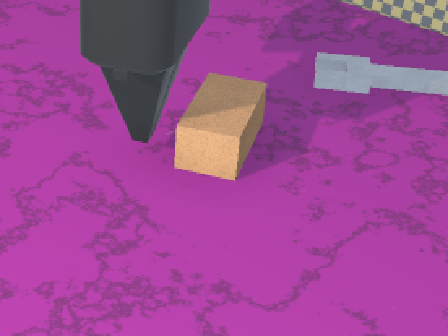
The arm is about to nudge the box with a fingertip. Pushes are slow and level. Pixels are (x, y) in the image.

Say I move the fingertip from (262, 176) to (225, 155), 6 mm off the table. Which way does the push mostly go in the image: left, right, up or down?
left

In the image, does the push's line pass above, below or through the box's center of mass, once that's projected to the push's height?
Below it

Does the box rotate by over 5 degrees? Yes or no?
Yes
